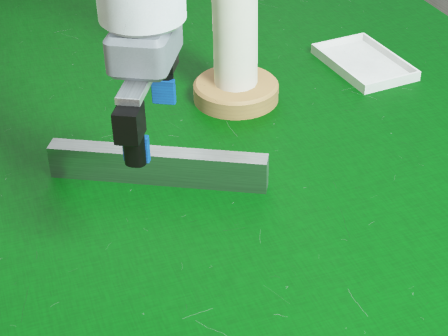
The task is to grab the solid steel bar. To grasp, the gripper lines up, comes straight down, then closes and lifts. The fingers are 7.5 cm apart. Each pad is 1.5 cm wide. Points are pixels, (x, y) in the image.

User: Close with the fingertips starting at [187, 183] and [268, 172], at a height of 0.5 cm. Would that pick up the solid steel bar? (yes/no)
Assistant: no
